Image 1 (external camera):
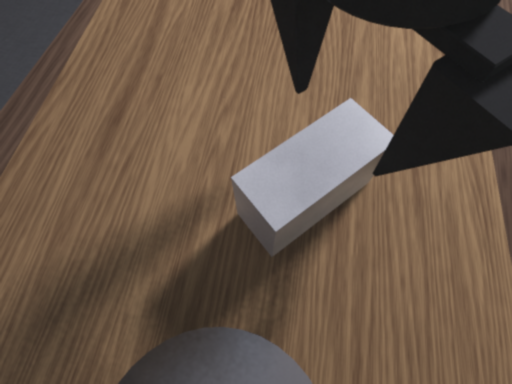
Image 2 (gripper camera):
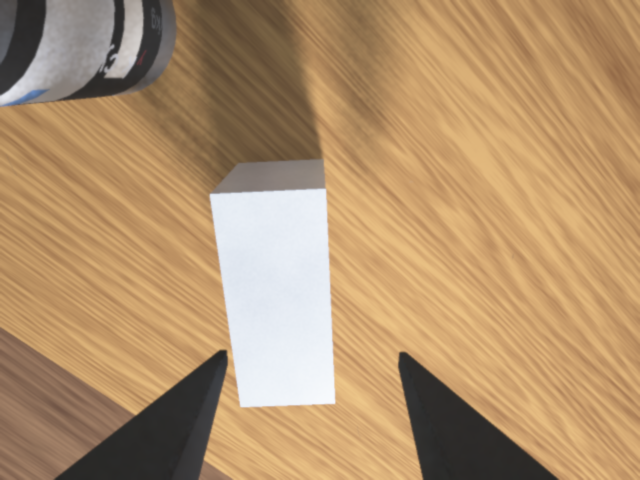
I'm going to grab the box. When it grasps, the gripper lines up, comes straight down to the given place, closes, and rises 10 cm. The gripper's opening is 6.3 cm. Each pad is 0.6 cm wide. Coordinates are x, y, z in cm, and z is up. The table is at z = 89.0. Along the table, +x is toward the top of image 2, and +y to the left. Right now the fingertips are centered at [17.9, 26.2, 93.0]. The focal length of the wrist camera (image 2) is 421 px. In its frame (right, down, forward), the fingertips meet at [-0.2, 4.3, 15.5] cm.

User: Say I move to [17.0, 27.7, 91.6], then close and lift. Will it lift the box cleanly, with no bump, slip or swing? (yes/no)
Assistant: yes

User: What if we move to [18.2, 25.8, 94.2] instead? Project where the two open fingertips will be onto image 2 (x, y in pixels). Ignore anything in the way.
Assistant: [232, 371] and [418, 373]

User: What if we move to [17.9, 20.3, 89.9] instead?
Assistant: [376, 311] and [520, 314]
